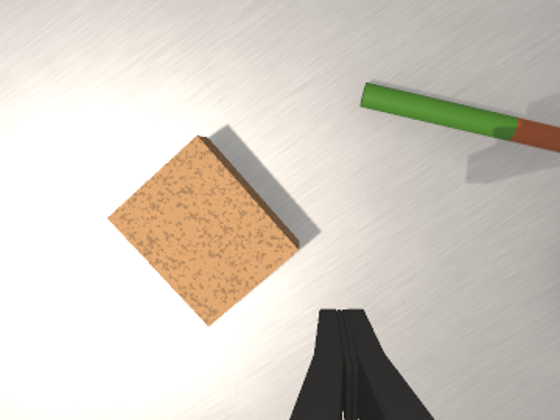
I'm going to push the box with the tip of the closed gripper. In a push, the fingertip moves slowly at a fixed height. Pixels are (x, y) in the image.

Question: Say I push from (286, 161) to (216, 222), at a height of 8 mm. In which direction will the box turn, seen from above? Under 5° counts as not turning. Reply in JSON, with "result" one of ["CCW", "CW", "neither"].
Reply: {"result": "neither"}
